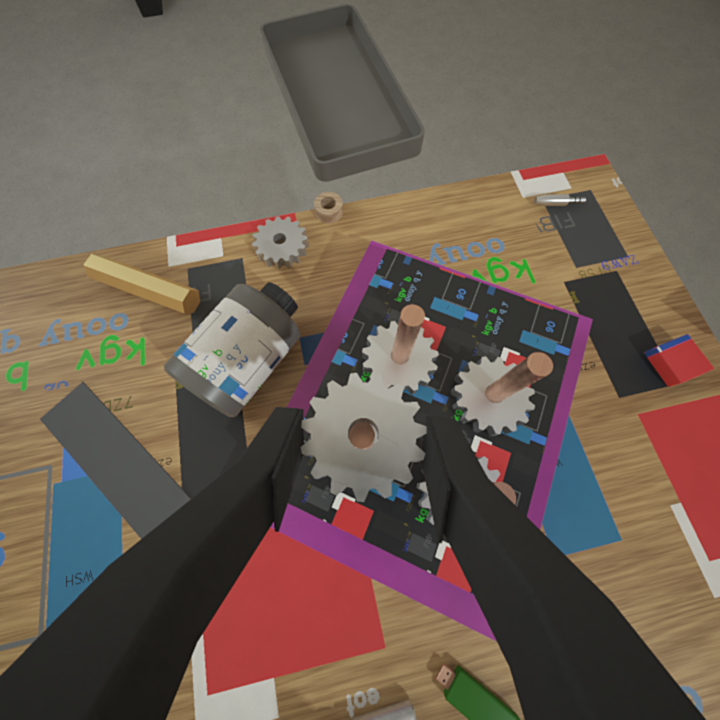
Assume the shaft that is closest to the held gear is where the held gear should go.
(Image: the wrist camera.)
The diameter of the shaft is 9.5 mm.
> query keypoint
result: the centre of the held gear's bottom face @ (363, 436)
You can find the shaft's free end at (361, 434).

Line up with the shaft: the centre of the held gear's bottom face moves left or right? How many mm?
left, 0.5 mm
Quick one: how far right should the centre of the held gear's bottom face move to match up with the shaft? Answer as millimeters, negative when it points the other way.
-0.5
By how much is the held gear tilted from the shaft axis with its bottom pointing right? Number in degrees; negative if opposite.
0.0
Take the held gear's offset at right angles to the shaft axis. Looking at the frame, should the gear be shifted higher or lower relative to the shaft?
Higher
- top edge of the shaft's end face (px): (361, 421)
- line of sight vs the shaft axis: 7.0°
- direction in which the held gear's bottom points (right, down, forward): [0.01, 0.32, 0.95]
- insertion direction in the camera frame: [0.01, 0.32, 0.95]
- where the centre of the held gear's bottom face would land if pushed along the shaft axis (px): (363, 438)
